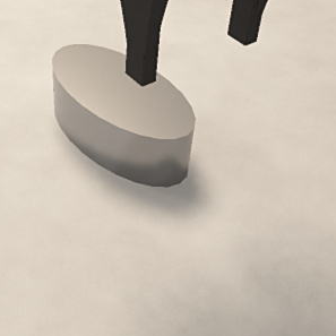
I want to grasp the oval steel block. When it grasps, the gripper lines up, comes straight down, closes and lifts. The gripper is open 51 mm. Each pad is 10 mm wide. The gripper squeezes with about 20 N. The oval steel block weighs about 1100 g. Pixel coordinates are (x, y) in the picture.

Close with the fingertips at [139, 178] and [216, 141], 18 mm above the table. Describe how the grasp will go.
It slips out as the fingers close.
